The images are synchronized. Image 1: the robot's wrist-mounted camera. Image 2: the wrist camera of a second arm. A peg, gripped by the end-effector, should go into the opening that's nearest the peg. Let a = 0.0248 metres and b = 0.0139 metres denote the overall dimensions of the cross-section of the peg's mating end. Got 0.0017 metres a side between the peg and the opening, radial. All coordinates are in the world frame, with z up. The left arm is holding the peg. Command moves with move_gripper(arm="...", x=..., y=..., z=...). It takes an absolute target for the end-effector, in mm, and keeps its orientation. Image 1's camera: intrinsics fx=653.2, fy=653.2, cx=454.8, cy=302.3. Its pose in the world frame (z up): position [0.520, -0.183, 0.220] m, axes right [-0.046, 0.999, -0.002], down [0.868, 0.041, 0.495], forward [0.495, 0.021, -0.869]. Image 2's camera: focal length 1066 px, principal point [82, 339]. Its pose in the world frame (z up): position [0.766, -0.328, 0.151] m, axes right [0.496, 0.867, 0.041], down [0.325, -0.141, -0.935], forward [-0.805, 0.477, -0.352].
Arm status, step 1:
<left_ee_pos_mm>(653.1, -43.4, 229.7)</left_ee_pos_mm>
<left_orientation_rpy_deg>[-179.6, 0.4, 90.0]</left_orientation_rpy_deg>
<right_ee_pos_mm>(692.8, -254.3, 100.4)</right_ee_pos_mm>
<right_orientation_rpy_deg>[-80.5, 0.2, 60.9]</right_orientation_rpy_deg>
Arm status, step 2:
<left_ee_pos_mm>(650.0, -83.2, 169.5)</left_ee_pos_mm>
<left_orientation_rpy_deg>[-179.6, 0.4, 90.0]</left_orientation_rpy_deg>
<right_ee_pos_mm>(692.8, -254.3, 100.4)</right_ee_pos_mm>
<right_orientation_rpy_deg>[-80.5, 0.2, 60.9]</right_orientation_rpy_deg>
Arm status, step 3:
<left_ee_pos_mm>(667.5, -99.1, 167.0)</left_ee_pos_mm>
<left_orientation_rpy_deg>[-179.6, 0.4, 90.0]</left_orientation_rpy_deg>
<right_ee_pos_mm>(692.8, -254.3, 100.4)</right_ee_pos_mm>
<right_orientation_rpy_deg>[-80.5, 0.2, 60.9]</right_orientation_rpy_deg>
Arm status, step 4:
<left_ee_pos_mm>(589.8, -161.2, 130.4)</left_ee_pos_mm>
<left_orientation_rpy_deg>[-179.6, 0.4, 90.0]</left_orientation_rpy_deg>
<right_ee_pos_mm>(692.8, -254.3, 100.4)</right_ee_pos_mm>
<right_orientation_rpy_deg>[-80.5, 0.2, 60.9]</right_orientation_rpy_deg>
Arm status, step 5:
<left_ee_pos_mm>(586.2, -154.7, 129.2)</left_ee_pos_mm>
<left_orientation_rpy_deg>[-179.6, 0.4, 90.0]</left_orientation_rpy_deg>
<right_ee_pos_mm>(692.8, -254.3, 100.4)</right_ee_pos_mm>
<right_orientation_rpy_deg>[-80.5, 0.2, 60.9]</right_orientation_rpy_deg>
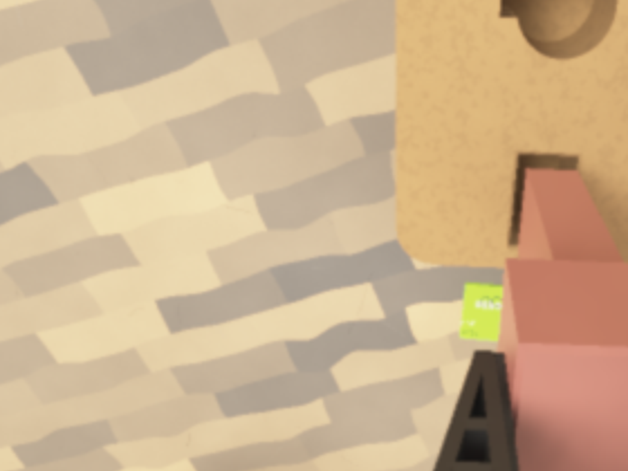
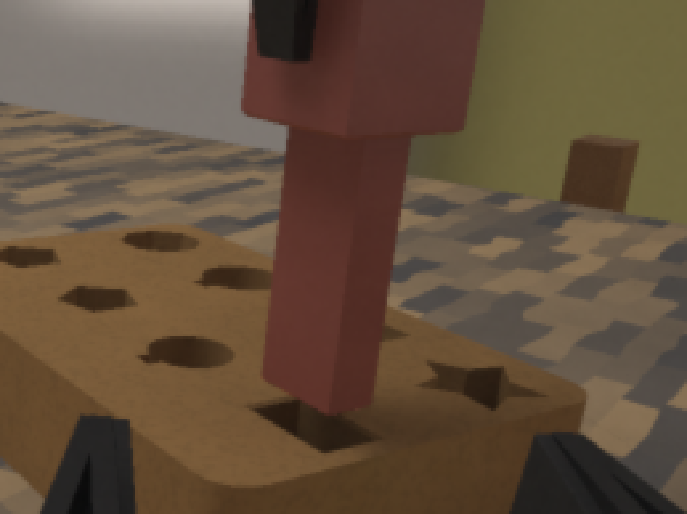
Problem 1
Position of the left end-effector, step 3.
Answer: (667.5, -99.1, 167.0)

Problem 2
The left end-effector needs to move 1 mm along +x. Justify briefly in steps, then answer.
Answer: Now at (586.2, -154.7, 129.2)
Move by (1.0, 0.0, 0.0)
x: 586.2 + 1.0 = 587.2
y: -154.7 + 0.0 = -154.7
z: 129.2 + 0.0 = 129.2
Answer: move_gripper(arm="left", x=587.2, y=-154.7, z=129.2)
